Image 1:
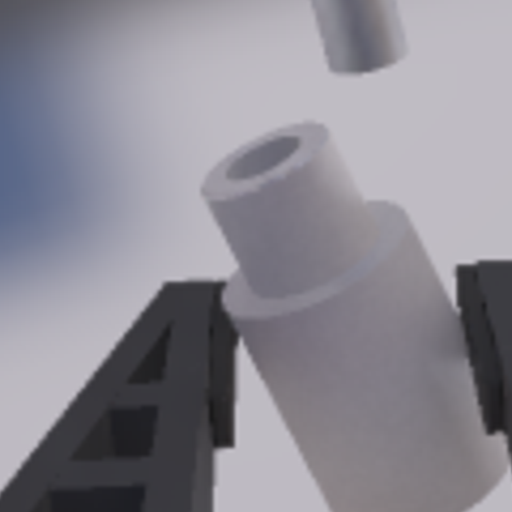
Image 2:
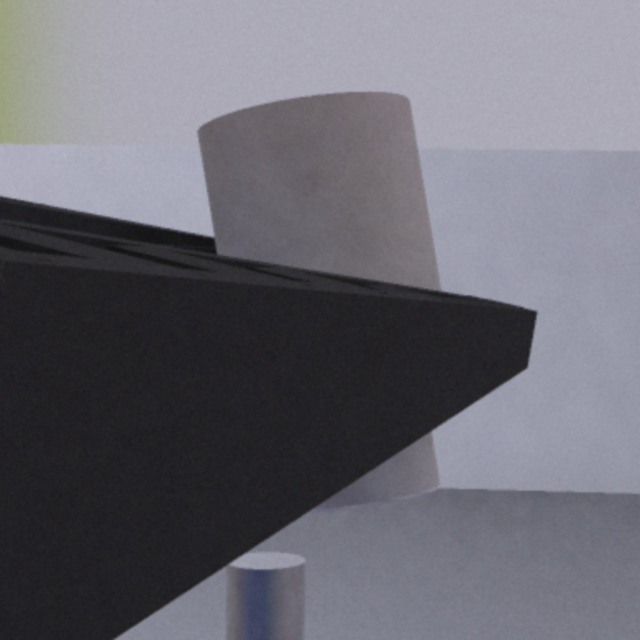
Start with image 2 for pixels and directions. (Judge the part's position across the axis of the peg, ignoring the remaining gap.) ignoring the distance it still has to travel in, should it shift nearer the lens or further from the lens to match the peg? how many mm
further from the lens, 6.9 mm
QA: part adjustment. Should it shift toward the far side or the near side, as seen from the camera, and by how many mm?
Far side, 6.9 mm
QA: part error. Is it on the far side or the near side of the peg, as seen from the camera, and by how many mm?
Near side, 6.9 mm
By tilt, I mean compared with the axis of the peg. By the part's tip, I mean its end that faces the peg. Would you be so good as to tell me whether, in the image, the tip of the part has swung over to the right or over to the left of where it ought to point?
It has swung 9.9° over to the right.
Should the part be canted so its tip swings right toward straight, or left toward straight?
Left
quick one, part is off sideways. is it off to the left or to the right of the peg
to the right
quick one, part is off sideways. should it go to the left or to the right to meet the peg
to the left
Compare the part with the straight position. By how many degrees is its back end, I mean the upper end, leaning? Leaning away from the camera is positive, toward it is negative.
+5.7°
